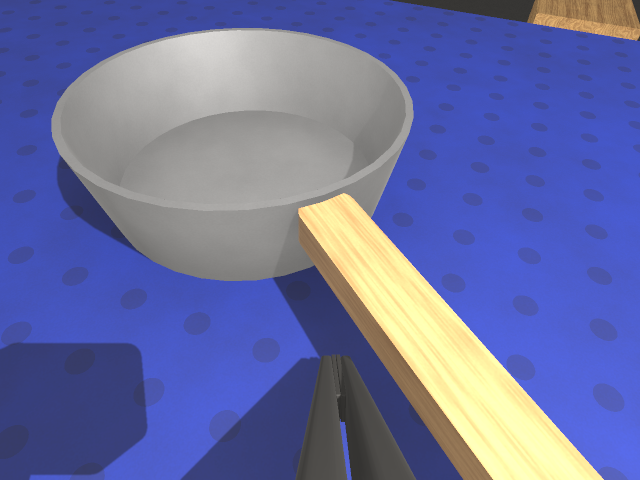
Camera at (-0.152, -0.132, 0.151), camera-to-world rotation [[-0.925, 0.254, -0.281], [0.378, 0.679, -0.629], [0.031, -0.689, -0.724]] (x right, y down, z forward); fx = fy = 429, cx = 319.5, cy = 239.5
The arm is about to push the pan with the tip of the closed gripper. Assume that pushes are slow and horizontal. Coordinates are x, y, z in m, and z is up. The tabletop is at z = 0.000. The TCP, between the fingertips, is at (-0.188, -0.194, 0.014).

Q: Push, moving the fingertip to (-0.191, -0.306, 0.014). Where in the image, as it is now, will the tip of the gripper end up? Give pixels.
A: (253, 174)

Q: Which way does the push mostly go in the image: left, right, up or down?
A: up

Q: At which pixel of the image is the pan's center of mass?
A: (252, 161)

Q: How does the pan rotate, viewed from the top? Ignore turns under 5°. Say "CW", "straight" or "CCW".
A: straight

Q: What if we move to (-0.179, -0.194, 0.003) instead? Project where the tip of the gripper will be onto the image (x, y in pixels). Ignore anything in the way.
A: (312, 388)

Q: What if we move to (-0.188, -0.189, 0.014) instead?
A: (341, 378)
